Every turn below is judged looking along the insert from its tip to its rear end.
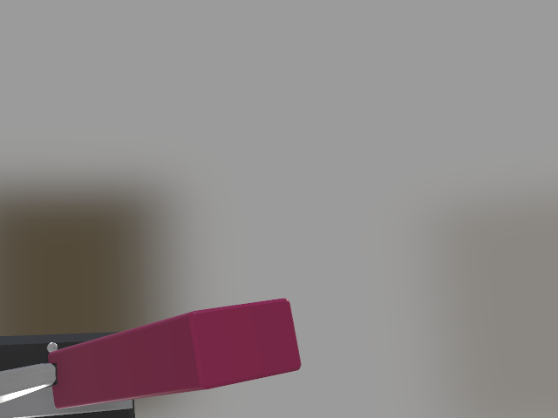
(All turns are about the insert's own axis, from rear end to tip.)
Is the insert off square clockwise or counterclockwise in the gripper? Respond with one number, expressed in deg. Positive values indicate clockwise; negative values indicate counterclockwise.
-6
